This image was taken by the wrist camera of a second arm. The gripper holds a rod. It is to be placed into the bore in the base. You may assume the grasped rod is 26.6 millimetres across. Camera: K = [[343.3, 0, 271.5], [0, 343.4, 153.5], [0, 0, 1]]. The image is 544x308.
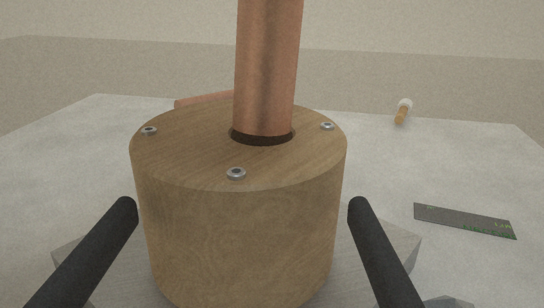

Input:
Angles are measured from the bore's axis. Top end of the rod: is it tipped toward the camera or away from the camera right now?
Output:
away
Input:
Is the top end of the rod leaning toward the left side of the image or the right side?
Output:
Right side
